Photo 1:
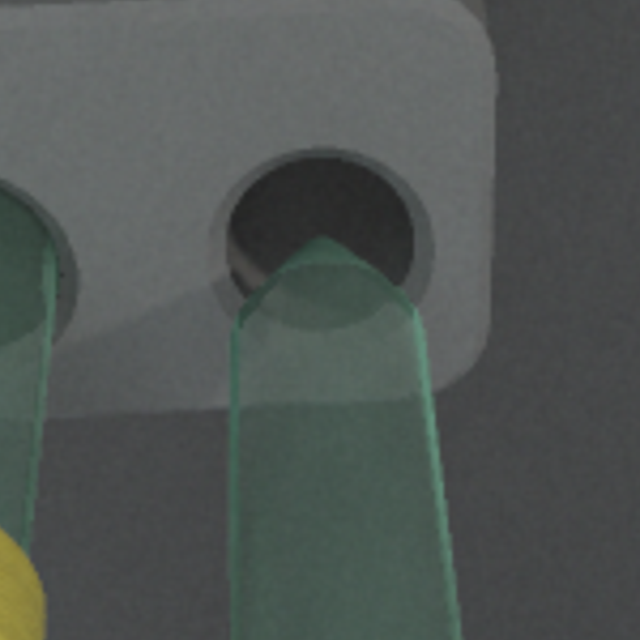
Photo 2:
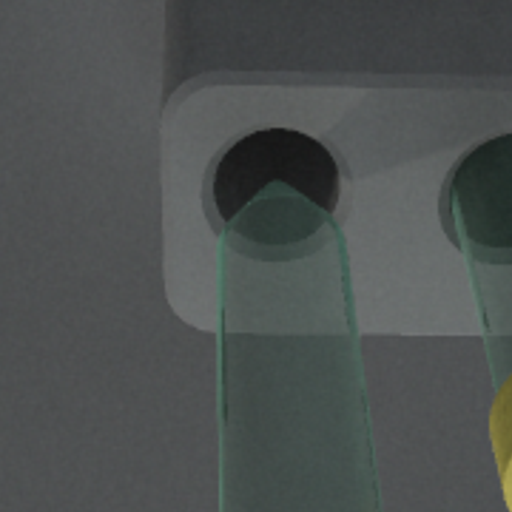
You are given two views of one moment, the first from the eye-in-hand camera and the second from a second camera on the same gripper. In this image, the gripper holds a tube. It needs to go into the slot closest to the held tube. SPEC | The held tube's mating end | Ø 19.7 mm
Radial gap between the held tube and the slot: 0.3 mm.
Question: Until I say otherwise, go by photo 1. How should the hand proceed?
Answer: It's lined up and straight, so slide it straight in.
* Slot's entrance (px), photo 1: (320, 256)
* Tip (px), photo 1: (321, 258)
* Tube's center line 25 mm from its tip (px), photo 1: (329, 392)
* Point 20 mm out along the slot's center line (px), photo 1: (327, 362)
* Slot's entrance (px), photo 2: (277, 195)
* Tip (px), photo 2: (276, 195)
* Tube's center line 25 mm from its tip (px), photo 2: (283, 284)
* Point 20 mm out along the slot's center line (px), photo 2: (282, 265)
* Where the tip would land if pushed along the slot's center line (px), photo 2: (276, 194)
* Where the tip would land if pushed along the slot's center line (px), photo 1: (321, 257)
